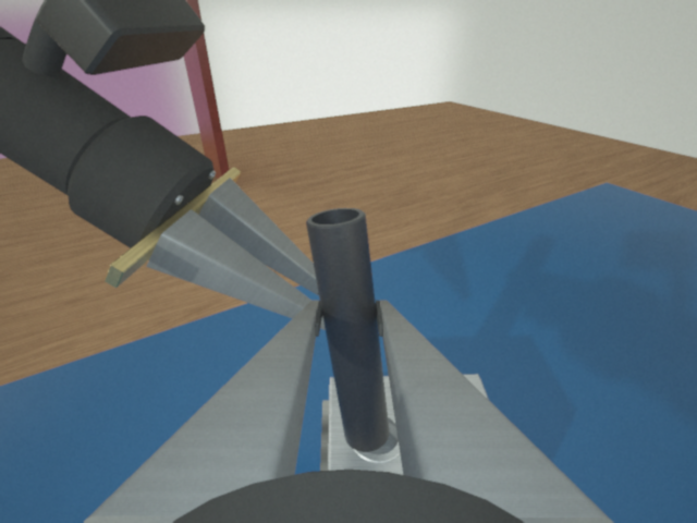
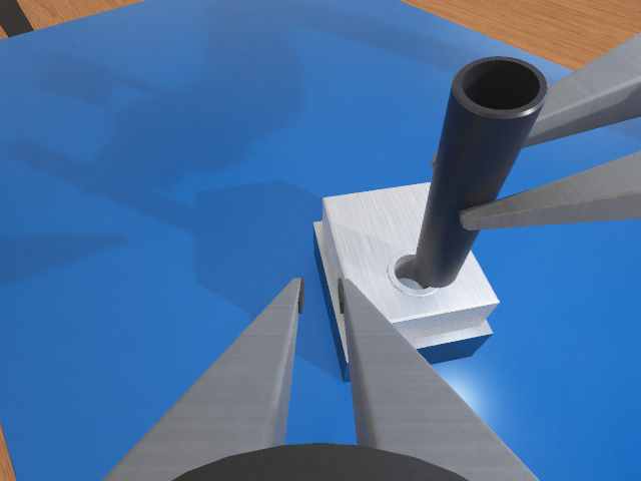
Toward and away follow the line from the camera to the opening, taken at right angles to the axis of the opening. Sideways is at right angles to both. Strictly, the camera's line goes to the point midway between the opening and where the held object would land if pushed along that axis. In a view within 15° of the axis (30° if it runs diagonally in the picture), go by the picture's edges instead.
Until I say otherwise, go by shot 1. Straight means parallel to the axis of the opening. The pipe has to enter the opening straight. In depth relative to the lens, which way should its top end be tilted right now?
Toward the lens
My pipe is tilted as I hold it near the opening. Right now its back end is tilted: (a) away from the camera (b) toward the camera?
a
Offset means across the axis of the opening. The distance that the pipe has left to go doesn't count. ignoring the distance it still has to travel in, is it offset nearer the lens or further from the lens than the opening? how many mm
nearer the lens, 7.2 mm
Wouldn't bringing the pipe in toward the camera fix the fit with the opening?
No
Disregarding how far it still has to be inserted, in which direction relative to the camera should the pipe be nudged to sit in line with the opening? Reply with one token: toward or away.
away
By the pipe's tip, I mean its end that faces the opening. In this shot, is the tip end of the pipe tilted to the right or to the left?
It's tilted to the right.
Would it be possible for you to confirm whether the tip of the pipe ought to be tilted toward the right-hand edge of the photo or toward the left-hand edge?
It ought to be tilted toward the left-hand edge.
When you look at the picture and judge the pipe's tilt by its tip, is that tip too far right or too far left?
The tip is too far right.
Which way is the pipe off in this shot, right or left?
It's off to the left.
